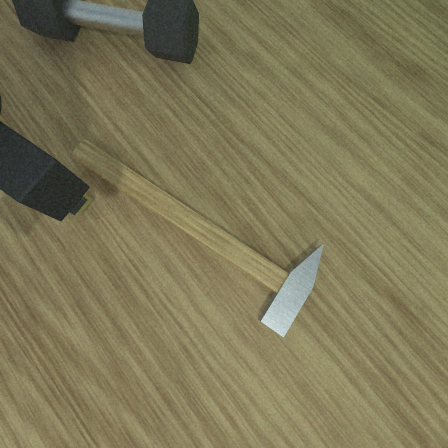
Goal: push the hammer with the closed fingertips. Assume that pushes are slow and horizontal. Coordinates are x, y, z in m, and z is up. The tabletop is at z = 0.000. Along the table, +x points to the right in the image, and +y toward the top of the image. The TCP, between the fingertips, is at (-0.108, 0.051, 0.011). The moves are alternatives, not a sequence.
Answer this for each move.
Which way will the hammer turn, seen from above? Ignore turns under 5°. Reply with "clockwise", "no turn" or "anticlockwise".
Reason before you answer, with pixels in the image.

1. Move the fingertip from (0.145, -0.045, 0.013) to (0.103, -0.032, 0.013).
Center of mass: (272, 280)
Path: (337, 300) to (291, 285)
Looking along the push, its line passes 0.001 m right of the center of mass.
That leaves almost no lever to turn it.
Answer: no turn

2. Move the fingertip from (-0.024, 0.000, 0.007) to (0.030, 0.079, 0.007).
Center of mass: (272, 280)
Path: (160, 253) to (215, 178)
Looking along the push, its line passes 0.105 m left of the center of mass.
Pushing on the left turns it clockwise.
Answer: clockwise

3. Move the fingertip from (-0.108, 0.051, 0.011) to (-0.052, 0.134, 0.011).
Center of mass: (272, 280)
Path: (80, 203) to (141, 130)
Looking along the push, its line passes 0.204 m left of the center of mass.
Pushing on the left turns it clockwise.
Answer: clockwise

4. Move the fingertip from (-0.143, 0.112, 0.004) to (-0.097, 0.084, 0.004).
Center of mass: (272, 280)
Path: (58, 151) to (97, 175)
The line of the push goes through the center of mass.
That leaves almost no lever to turn it.
Answer: no turn

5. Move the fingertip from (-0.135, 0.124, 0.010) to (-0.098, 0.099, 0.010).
Center of mass: (272, 280)
Path: (64, 139) to (96, 160)
Looking along the push, its line passes 0.002 m left of the center of mass.
That leaves almost no lever to turn it.
Answer: no turn
